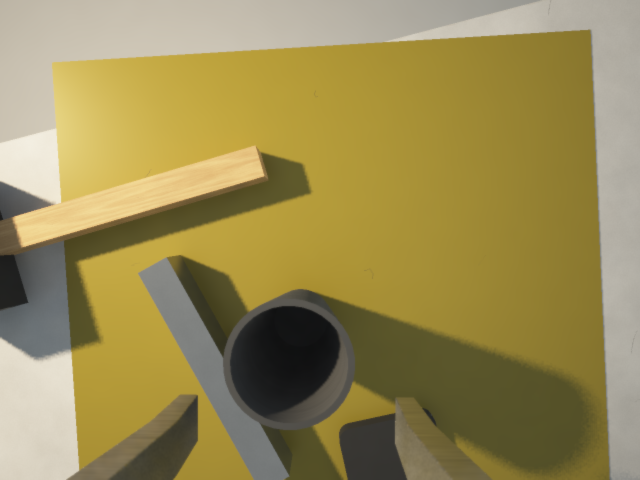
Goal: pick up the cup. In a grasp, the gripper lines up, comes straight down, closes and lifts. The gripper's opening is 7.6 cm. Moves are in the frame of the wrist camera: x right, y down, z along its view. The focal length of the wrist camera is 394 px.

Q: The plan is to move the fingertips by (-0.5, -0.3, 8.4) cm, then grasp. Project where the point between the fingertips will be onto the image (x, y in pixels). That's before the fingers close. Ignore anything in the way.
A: (296, 351)

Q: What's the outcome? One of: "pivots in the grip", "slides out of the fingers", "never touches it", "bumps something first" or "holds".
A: holds

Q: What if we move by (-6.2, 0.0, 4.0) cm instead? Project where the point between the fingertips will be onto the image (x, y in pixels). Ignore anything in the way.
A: (174, 381)

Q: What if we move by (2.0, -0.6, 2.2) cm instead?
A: (345, 382)

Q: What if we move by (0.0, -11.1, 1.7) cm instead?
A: (298, 142)

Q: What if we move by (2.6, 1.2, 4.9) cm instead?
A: (353, 398)

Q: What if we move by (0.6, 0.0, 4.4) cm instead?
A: (313, 379)

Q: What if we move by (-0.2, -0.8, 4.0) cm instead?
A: (296, 364)

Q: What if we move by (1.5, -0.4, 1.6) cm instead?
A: (333, 393)
